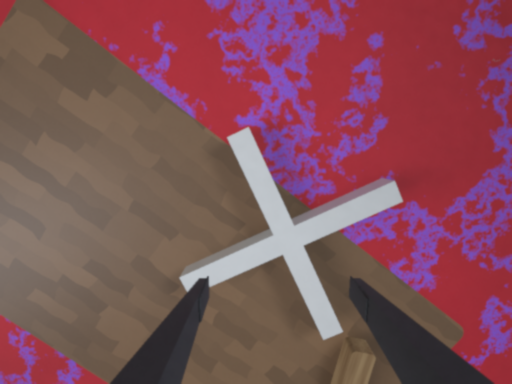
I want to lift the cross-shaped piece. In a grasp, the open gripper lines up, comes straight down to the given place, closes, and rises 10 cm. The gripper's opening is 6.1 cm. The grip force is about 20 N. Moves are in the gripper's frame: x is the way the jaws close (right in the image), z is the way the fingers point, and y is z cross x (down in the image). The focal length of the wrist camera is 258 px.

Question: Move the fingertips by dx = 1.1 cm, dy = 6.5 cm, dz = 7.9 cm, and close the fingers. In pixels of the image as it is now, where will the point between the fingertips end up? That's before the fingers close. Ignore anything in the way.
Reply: (282, 312)

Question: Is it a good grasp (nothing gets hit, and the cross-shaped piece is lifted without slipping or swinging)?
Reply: No.

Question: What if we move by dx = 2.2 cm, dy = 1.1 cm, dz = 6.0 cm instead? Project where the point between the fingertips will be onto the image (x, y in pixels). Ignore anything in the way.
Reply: (304, 255)

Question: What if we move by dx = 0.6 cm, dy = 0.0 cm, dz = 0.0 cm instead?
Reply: (293, 286)

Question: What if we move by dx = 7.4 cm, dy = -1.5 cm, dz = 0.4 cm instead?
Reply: (445, 249)

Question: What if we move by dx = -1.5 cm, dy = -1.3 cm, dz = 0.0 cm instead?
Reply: (245, 257)
